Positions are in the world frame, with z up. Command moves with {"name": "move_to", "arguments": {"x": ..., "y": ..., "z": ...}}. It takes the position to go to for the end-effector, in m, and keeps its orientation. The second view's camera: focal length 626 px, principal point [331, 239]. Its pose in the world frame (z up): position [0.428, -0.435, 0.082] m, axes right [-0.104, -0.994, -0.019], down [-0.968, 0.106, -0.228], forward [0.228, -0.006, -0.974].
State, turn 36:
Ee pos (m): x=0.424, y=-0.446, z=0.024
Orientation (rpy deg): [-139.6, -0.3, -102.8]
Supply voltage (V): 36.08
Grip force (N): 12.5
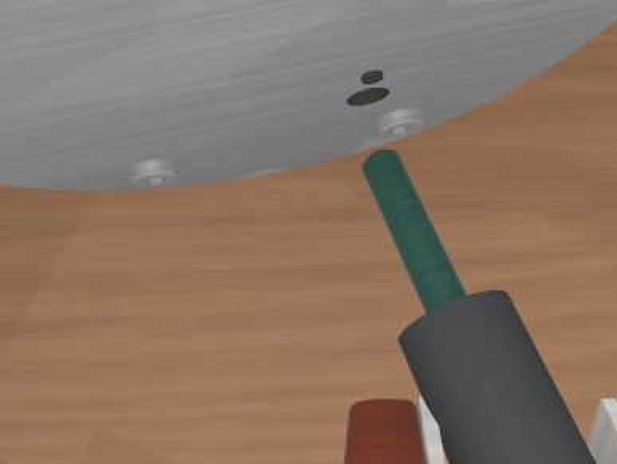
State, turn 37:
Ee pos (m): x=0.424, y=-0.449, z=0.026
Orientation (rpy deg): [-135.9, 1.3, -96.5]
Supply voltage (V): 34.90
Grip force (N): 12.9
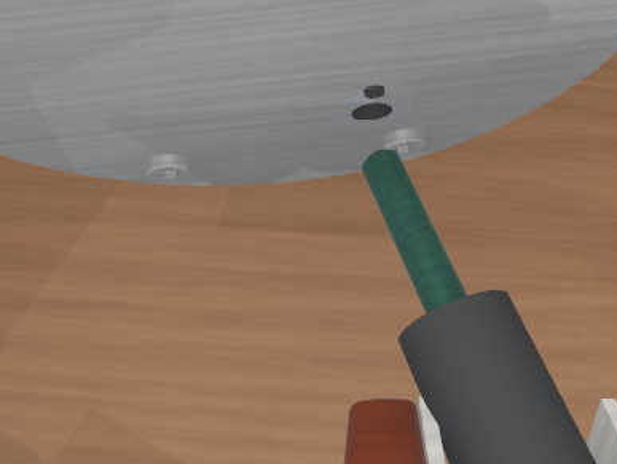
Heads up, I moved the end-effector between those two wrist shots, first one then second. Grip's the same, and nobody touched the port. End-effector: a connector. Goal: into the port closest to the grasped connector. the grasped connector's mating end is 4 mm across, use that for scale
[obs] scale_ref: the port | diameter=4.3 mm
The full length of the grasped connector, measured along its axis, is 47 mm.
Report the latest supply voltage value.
34.90 V

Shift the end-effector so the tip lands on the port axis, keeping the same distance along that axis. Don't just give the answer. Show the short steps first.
Now at x=0.424, y=-0.449, z=0.026
Move by x=0.000, y=0.000, z=-0.001
x: 0.424 + 0.000 = 0.424
y: -0.449 + 0.000 = -0.449
z: 0.026 - 0.001 = 0.025
Final answer: {"name": "move_to", "arguments": {"x": 0.424, "y": -0.449, "z": 0.025}}

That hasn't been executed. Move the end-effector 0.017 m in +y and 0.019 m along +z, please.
{"name": "move_to", "arguments": {"x": 0.424, "y": -0.432, "z": 0.045}}
